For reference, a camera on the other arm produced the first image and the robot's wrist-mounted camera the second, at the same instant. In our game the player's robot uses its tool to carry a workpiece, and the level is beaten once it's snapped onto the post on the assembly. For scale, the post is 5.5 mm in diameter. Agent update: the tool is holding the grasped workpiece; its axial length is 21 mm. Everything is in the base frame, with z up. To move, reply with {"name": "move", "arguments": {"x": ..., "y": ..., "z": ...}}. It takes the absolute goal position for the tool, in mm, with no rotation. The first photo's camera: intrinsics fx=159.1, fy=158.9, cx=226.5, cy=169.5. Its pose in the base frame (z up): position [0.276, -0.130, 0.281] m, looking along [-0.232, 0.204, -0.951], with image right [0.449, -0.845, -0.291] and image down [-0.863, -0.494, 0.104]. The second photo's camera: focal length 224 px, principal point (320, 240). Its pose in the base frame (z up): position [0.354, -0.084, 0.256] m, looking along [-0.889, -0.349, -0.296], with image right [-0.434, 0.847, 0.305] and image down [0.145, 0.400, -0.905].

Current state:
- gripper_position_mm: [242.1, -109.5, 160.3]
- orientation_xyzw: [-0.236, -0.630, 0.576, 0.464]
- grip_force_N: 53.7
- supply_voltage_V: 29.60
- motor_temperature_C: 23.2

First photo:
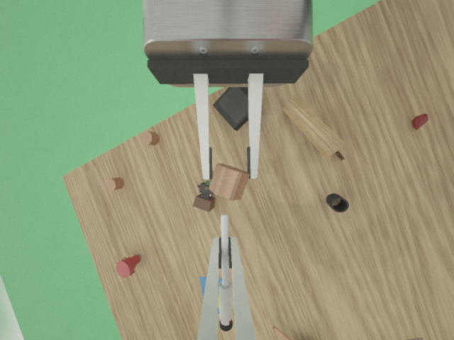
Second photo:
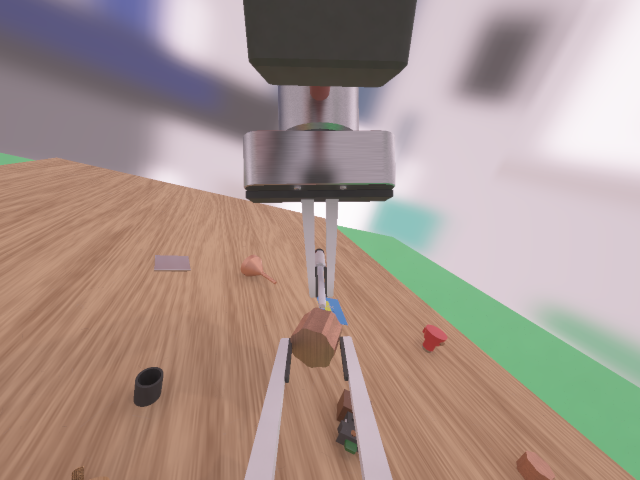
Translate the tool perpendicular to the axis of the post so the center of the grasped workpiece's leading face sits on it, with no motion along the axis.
{"name": "move", "arguments": {"x": 242.3, "y": -109.6, "z": 163.3}}
